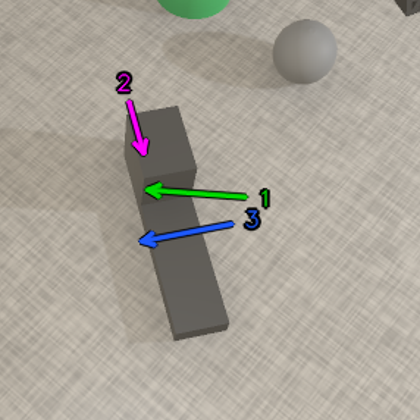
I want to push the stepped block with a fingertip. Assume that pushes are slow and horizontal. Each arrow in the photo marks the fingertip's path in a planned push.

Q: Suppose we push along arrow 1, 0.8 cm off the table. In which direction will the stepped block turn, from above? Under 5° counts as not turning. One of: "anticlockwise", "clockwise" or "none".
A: anticlockwise
